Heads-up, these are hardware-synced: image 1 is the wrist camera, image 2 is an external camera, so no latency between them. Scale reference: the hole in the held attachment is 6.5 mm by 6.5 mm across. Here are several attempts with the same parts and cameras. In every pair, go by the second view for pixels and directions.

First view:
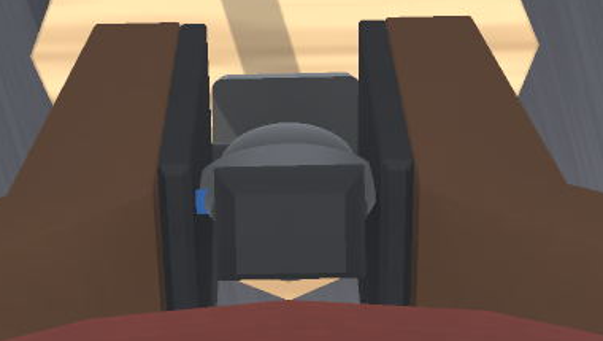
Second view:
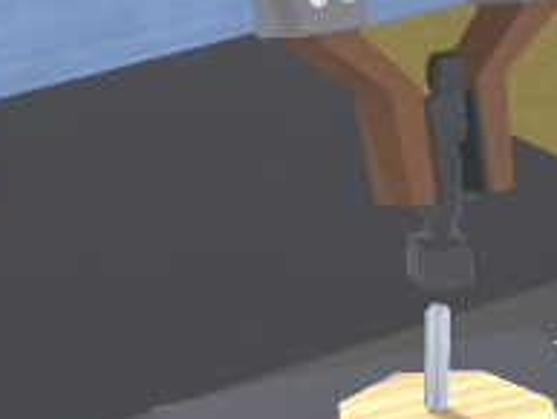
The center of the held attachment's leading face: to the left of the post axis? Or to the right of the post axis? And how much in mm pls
0 mm
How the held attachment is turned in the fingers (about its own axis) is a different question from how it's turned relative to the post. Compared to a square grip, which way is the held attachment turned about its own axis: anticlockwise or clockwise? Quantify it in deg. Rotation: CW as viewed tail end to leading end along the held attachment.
0°
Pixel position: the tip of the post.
(438, 306)
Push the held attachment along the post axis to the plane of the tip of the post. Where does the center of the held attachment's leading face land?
(438, 306)
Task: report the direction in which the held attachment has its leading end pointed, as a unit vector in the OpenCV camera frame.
[0.01, 0.91, 0.42]
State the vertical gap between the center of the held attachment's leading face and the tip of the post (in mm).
8 mm

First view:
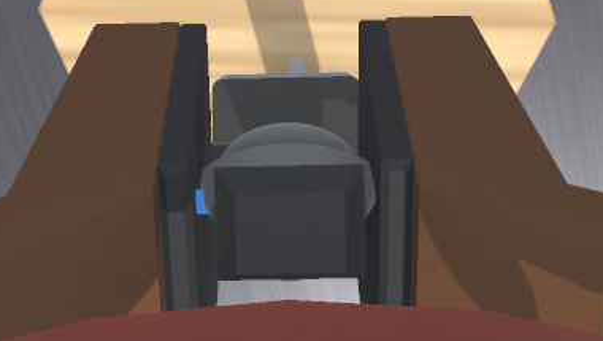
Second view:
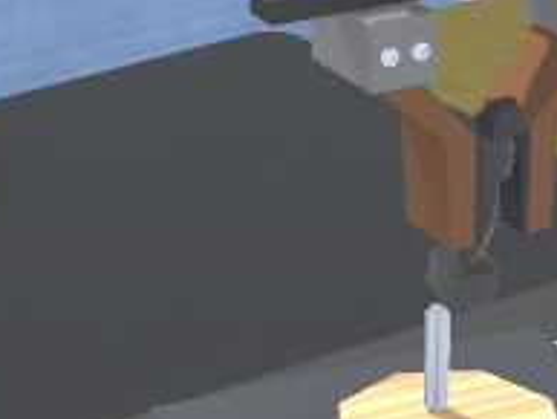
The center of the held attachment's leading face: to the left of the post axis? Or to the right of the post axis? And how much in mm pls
Right, 5 mm
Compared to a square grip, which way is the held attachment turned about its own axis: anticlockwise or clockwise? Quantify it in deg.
0°
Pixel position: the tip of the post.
(438, 306)
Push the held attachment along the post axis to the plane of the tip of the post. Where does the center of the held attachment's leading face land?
(457, 316)
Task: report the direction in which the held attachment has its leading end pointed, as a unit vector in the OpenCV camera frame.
[-0.13, 0.75, 0.65]
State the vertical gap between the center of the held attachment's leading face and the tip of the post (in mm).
7 mm

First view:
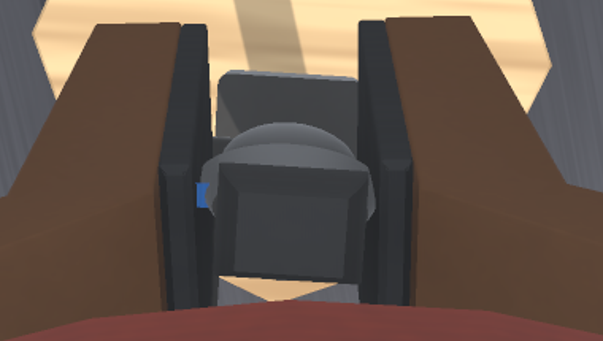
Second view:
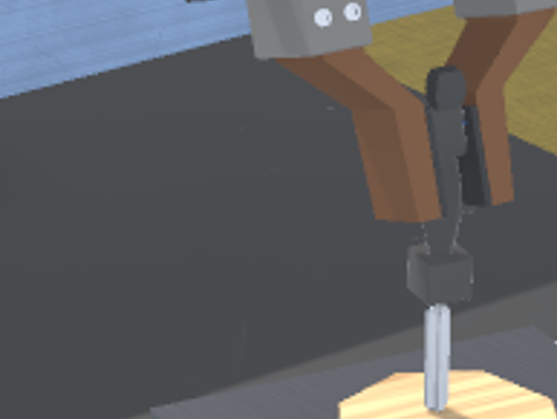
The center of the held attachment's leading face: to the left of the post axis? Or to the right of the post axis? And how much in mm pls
0 mm
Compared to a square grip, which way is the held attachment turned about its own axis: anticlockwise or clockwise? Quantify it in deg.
Clockwise, 5°
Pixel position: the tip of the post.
(438, 306)
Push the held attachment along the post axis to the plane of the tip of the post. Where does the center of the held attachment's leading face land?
(439, 305)
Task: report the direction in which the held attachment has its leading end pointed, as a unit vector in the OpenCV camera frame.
[0.01, 0.91, 0.42]
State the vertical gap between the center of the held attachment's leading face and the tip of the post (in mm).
4 mm

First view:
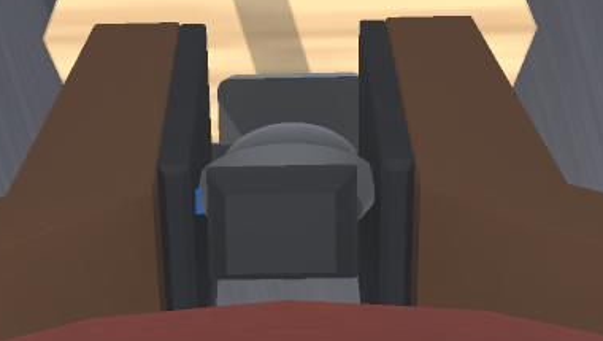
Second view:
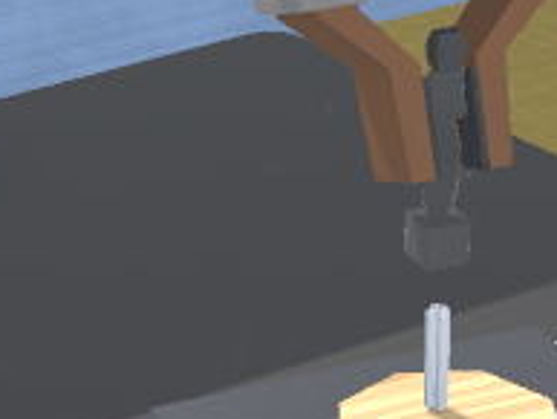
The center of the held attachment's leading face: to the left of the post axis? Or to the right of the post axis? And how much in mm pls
Left, 1 mm
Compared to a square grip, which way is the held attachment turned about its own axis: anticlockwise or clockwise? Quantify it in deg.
0°
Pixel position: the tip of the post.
(438, 306)
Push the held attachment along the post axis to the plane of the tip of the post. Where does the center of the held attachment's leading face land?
(434, 302)
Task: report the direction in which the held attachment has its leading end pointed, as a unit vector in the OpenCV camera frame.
[-0.01, 0.91, 0.41]
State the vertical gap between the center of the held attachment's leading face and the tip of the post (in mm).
13 mm
